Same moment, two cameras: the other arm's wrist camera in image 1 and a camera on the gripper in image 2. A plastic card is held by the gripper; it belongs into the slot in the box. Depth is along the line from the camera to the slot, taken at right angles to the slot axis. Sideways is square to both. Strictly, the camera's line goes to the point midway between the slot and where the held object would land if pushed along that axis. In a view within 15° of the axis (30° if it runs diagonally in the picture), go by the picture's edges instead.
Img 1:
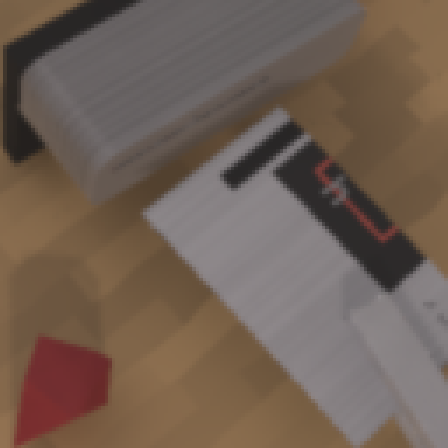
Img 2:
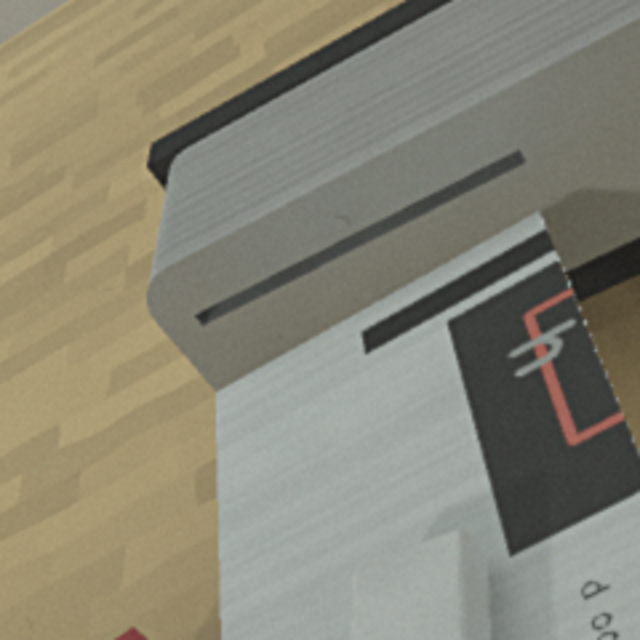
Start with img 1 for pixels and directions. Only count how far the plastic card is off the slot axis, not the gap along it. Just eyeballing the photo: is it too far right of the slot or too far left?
It's too far left.
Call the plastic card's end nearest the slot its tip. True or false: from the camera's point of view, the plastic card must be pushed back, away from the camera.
False
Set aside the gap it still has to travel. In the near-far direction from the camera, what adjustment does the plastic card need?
Move it nearer the camera.
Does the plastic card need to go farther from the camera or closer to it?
Closer to the camera, by 4.7 mm.
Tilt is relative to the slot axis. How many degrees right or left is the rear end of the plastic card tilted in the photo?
6° right.
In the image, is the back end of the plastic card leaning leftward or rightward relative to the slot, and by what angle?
Rightward, 6°
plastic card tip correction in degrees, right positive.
6
